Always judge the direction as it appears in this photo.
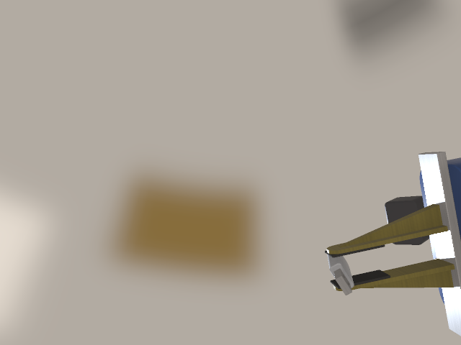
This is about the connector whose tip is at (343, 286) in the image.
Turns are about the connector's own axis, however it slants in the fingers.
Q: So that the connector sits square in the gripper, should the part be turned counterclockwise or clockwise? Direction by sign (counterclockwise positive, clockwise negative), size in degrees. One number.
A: -22
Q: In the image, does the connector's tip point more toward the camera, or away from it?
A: toward
